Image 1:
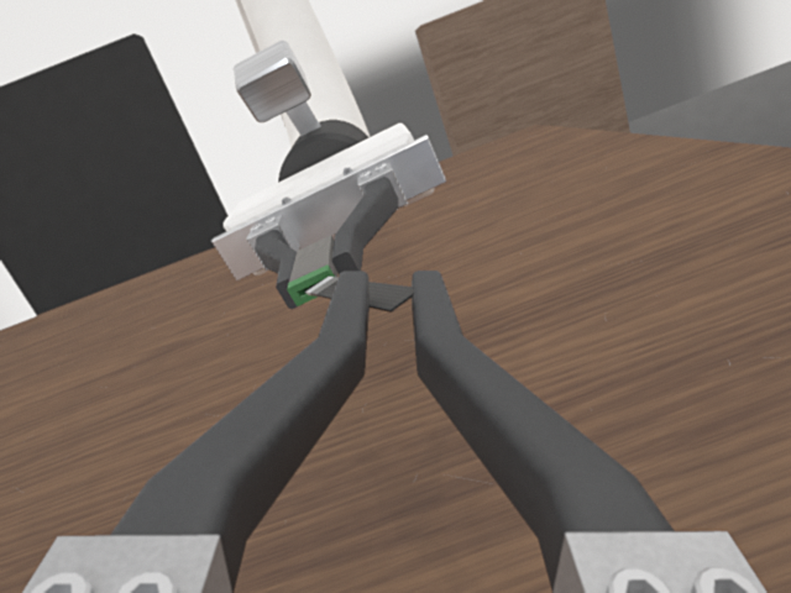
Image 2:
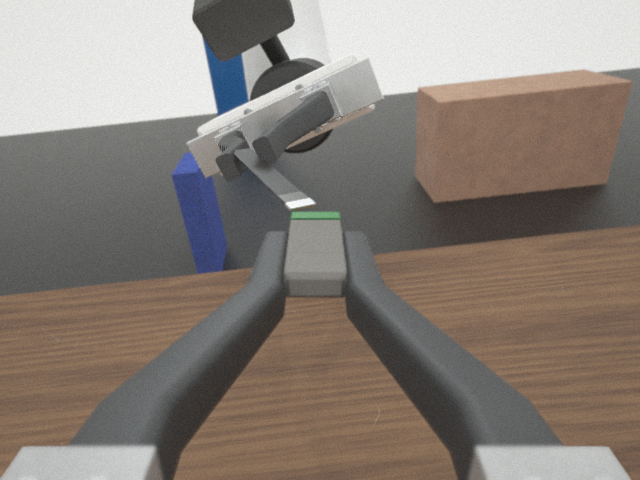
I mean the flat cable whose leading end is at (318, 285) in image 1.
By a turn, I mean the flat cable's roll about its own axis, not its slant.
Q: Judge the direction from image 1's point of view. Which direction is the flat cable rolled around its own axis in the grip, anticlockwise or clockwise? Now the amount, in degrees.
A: 30.5 degrees anticlockwise
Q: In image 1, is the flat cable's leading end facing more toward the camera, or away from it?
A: Away
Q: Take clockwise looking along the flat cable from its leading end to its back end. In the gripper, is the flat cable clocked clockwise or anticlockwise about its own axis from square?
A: Clockwise
